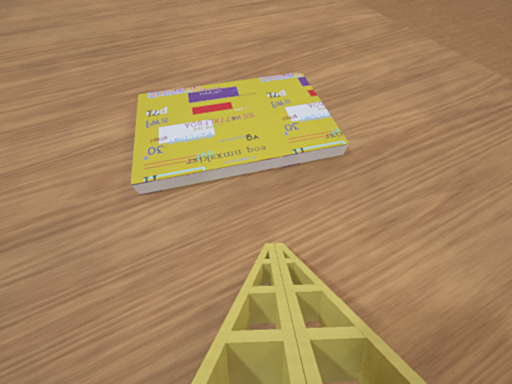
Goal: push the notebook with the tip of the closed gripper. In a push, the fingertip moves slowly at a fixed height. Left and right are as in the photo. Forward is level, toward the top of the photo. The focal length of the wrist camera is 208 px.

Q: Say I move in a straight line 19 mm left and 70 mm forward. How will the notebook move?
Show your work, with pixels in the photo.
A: The push goes from (273, 250) to (241, 147).
In the photo, it goes mostly up.
The center of mass is at (234, 123).
The push's line passes through the center of mass.
Pushing up, through the center of mass, slides it with almost no turn.
Answer: It slides along with almost no turn.

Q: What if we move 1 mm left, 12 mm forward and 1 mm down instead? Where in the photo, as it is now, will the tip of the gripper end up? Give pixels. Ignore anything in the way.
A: (270, 227)

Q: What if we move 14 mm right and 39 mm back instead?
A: (312, 346)

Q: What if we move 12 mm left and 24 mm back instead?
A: (248, 304)
